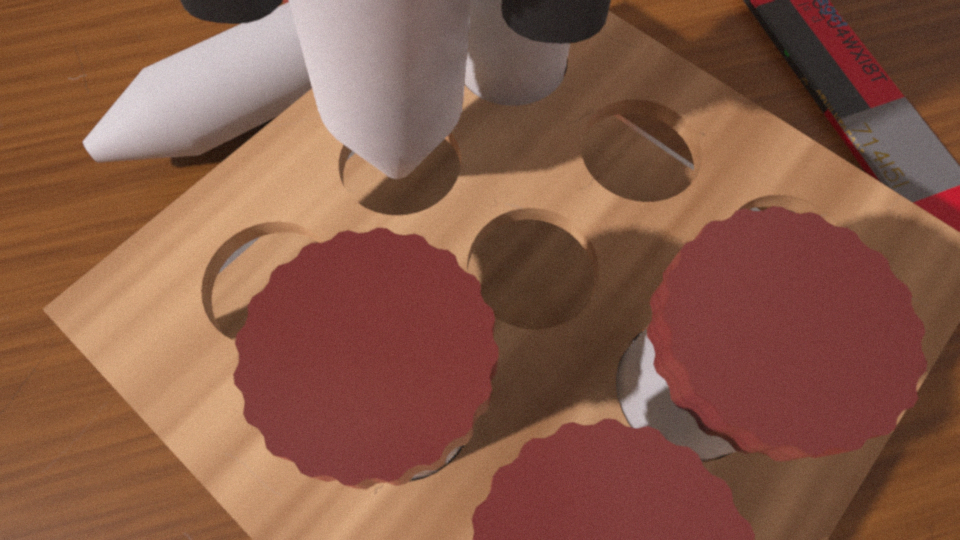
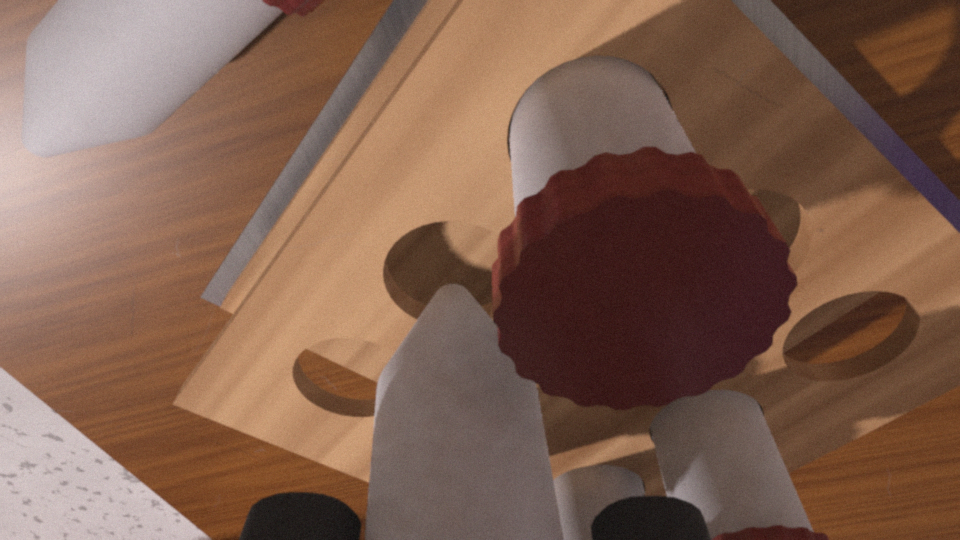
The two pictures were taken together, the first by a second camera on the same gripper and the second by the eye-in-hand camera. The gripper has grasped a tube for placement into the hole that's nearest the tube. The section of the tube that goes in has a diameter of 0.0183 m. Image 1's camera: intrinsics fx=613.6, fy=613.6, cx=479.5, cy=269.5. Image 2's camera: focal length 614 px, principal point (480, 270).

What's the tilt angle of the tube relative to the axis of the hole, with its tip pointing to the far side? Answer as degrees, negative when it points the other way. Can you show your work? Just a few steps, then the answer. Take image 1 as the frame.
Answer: If it were straight, the tube would be seen about 33° from end-on
It's seen about 32° from end-on
Its back end leans 33 - 32 = 1° to the near side, so its tip points to the far side
So: 1
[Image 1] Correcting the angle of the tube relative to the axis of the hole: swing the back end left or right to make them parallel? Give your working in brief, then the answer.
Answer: Tip at (397, 165)
30 mm back along its center line: (383, 14)
If it were straight, that would be at (363, 12)
The difference has a component of 19.3 px right
At about 9.51 px/mm, that's 19.3 / 9.51 = 2.0 mm
Its back end leans asin(2.0 / 30) = 4° that way, so its tip points left
So: Left
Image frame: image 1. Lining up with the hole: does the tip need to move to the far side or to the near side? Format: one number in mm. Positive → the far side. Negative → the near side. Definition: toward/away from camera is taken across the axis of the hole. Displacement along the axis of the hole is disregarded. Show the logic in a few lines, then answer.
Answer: Image 1: tip at (397, 165), hole at (399, 161)
Image 2: tip at (452, 296), hole at (452, 278)
Let g be the gap along the axis, d the offset away from image 1's camera, and s the offset to the right in image 1
s ≈ -0.6 mm
In image 1 it looks -0.6 mm out along the axis: 0.55 g + 0.84 d = -0.6
In image 2 it looks 2.5 mm out along the axis: 0.64 g - 0.71 d - 0.28 s = 2.5
Solving: g = 1.7 mm, d = -1.8 mm
So: 1.8
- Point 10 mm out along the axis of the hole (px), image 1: (391, 121)
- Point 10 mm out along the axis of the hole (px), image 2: (449, 330)
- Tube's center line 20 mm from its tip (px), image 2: (458, 416)
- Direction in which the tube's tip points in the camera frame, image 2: [-0.07, -0.63, 0.77]
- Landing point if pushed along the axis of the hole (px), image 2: (452, 288)
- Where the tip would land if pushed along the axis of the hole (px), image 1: (398, 171)
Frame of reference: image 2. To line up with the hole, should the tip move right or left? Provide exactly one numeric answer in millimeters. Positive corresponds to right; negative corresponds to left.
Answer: -0.1
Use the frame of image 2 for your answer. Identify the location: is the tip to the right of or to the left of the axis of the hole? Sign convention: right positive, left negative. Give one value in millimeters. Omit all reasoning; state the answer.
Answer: 0.1
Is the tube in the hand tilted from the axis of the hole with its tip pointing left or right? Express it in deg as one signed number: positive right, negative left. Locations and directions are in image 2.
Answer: -4
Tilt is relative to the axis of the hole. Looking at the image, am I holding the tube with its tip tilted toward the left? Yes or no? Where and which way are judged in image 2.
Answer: Yes
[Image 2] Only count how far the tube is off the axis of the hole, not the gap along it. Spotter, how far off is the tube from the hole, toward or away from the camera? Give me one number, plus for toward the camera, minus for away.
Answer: -1.9 mm
